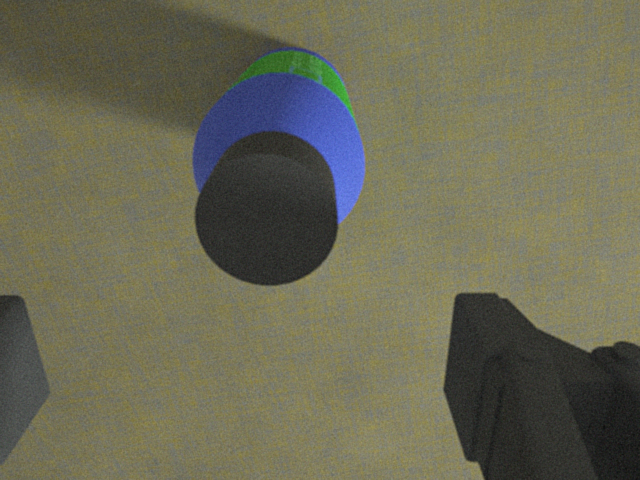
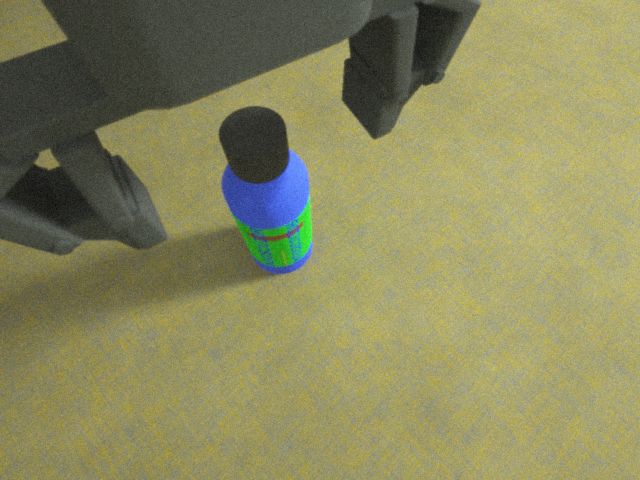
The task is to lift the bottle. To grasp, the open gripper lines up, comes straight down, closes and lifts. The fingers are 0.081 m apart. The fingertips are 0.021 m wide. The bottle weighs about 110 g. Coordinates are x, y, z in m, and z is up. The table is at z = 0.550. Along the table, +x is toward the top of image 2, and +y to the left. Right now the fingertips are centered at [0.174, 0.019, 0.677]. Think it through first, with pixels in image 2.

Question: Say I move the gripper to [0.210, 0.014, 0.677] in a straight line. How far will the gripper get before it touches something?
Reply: Path of the gripper's tip: [263, 162] to [281, 89]
Height above the table: 0.127 m to 0.127 m
Nothing is in the way.
Answer: All the way
